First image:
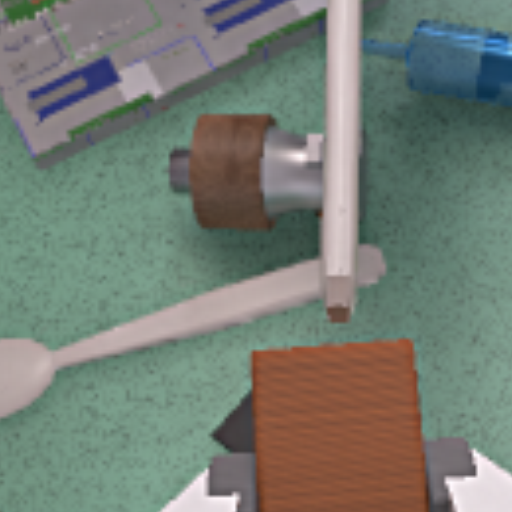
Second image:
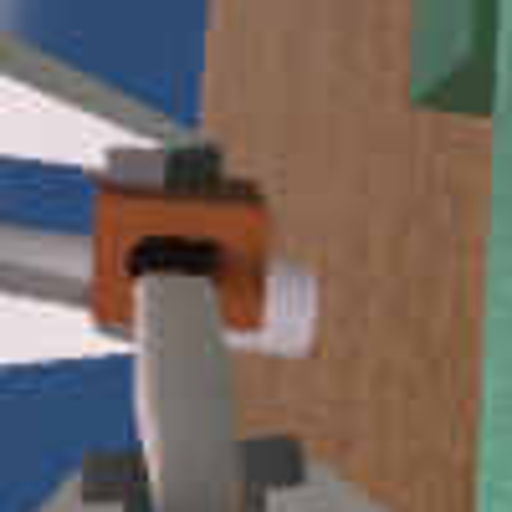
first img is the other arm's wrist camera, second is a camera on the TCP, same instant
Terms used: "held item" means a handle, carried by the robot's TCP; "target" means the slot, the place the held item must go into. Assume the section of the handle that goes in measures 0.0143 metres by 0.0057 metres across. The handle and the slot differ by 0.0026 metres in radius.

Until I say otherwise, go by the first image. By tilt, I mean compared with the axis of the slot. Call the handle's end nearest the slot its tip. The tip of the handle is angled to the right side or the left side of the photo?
It is angled to the left side.
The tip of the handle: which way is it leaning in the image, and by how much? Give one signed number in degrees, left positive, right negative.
5°
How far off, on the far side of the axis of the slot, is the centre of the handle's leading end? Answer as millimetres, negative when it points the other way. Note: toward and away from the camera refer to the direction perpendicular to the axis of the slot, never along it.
-1.0
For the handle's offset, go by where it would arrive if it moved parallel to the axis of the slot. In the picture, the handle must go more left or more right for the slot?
More left
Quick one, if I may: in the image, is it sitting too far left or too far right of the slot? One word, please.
right
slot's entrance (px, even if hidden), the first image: (333, 374)
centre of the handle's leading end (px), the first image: (338, 314)
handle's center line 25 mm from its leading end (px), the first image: (341, 171)
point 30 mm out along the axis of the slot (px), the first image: (320, 198)
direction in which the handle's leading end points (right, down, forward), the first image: [-0.01, 0.95, -0.30]
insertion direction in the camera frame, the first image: [0.08, 0.96, -0.28]
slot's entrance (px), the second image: (179, 266)
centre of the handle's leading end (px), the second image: (174, 284)
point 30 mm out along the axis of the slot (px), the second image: (183, 301)
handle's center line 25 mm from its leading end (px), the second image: (178, 329)
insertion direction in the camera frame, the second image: [-0.04, -0.25, 0.97]
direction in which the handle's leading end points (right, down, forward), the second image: [-0.04, -0.34, 0.94]
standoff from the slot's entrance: 9.4 mm
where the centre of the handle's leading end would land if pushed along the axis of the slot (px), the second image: (174, 273)
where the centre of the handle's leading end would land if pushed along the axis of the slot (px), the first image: (343, 372)
